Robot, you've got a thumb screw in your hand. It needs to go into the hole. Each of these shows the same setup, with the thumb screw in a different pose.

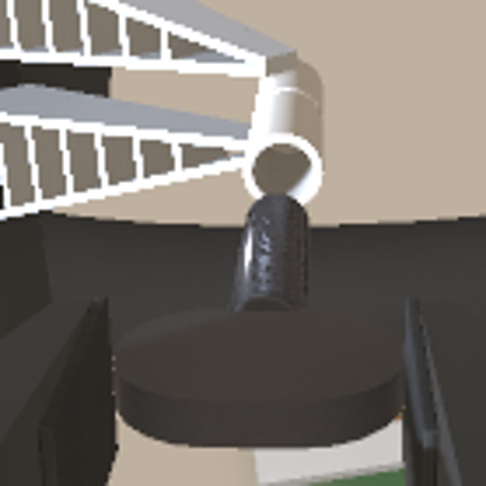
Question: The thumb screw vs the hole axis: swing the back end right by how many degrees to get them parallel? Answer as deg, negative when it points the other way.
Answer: 0
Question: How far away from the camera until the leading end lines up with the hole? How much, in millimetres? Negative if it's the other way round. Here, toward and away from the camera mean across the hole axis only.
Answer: 0.0
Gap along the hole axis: 19.6 mm

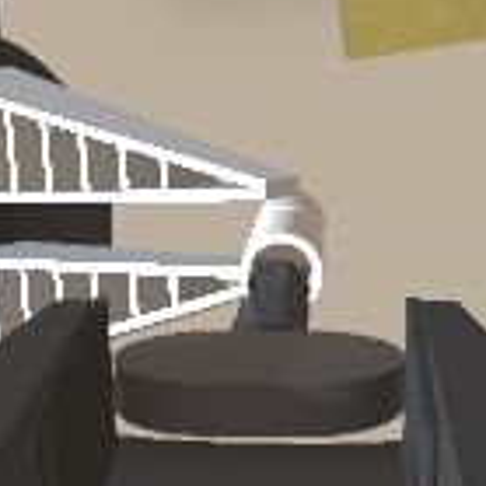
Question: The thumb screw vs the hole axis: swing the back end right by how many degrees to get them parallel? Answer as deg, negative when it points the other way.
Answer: 0
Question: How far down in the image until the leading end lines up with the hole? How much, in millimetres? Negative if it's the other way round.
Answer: 0.0
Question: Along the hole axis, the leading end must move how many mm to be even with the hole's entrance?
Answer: Hard to tell when looking along the axis: about 0 to 14 mm. A look from the side would settle it.

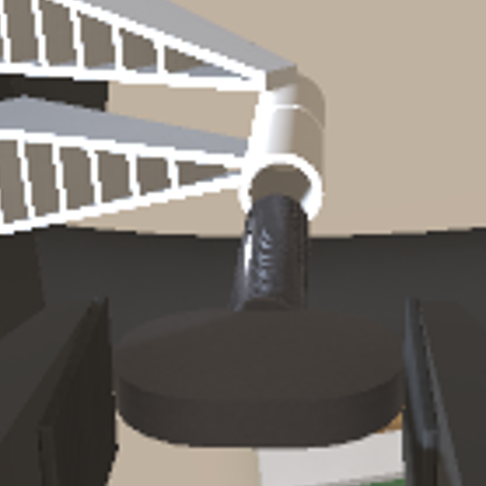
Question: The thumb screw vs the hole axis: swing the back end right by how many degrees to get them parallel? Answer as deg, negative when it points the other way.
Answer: 0
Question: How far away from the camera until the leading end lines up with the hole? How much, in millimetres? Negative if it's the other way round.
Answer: 0.0
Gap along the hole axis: 11.4 mm

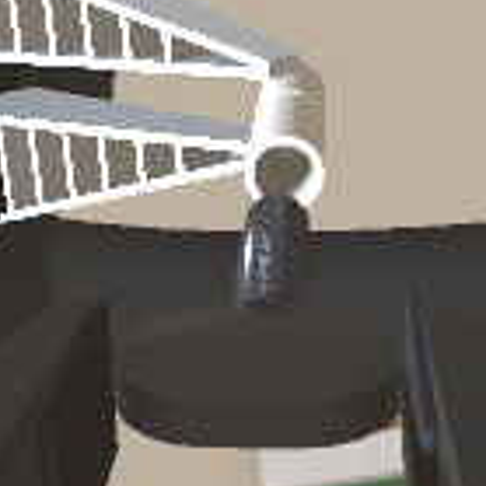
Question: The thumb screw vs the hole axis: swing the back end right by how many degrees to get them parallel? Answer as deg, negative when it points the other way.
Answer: 0
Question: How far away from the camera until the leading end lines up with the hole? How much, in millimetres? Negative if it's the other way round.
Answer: 0.0
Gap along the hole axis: 19.1 mm

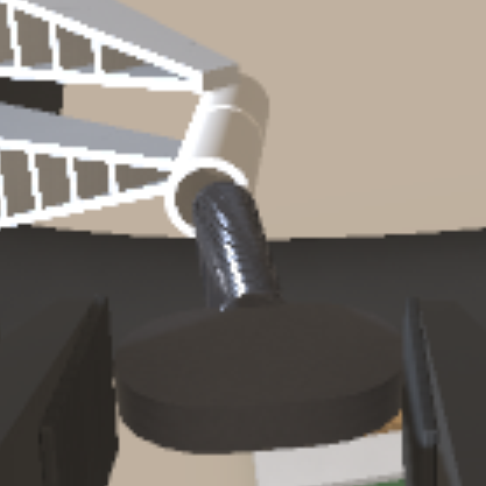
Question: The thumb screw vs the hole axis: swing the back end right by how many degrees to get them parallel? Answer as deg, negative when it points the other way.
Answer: -10
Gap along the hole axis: 2.7 mm

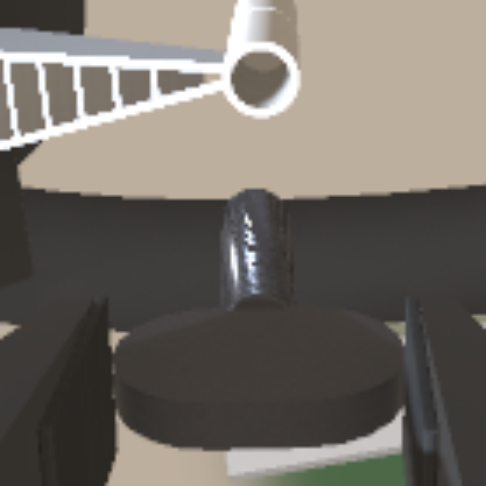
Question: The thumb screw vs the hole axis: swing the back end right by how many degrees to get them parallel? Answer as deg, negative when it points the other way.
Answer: -2
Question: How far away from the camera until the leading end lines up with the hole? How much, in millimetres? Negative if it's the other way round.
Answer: -9.8
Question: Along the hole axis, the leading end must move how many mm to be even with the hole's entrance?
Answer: Hard to tell when looking along the axis: about 15 to 33 mm. A look from the side would settle it.

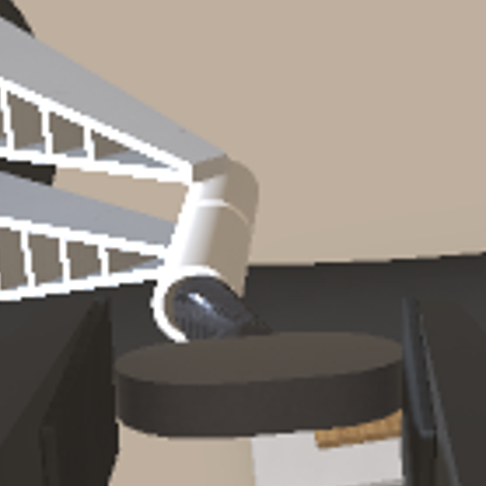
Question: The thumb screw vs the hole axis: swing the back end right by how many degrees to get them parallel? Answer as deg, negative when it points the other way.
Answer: -10
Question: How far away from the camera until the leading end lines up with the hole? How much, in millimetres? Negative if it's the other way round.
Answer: 1.3
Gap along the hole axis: 2.0 mm

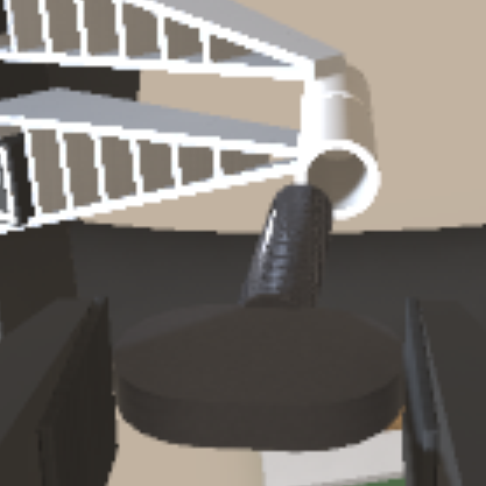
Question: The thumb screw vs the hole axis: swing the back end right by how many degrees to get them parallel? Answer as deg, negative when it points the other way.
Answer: 4
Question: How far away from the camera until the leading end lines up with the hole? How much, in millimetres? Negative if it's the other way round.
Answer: -0.2
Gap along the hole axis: 12.1 mm
